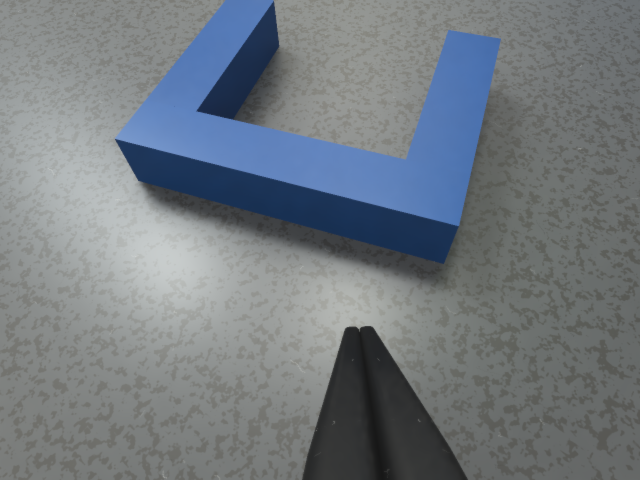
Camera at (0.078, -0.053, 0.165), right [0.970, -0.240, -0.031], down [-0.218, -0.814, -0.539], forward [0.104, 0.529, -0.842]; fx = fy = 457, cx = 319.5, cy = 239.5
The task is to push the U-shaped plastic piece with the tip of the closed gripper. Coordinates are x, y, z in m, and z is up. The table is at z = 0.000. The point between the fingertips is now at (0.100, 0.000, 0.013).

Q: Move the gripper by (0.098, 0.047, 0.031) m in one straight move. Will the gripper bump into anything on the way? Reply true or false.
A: false

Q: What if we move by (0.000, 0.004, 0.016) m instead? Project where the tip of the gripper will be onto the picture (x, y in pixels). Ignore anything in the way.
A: (357, 307)

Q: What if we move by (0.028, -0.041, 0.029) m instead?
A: (514, 419)

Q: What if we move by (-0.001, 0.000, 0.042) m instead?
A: (360, 283)
